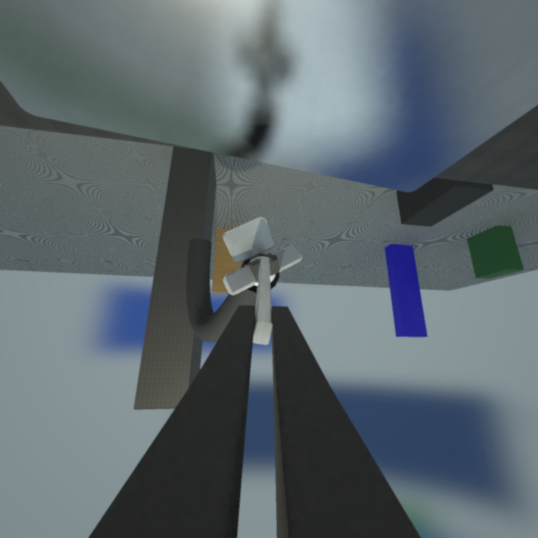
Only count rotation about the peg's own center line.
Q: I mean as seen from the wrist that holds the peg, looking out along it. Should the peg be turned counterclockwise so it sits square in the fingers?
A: Yes
